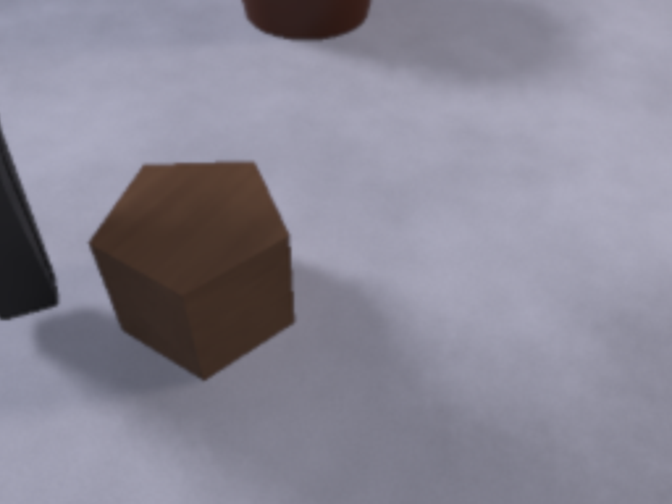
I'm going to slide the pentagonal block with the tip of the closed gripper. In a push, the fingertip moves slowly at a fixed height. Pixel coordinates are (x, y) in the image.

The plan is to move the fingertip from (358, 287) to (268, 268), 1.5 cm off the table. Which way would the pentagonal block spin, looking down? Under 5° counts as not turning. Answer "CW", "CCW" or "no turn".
no turn
